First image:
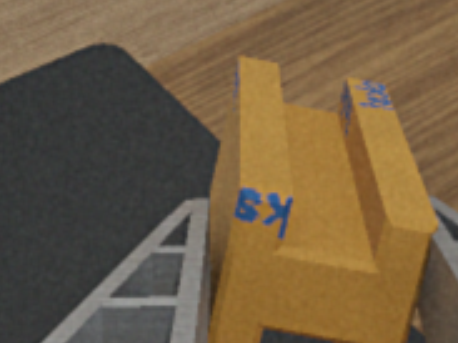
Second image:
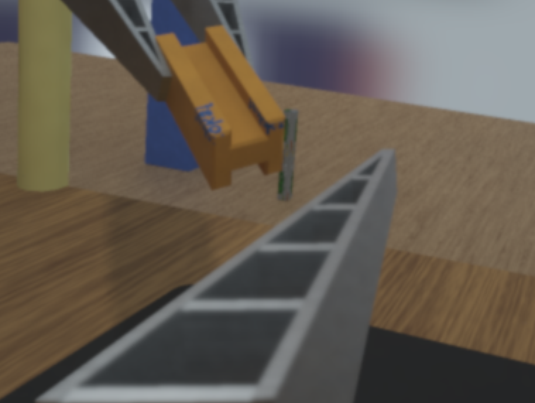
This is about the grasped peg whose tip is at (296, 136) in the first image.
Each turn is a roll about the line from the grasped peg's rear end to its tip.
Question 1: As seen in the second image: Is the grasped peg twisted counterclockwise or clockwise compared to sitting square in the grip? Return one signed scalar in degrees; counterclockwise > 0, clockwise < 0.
13
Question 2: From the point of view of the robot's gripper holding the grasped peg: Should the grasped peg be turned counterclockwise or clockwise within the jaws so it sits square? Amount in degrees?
Counterclockwise, 13 deg
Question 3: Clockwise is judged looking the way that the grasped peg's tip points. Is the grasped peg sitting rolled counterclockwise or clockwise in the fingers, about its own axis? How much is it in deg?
Clockwise, 13 deg
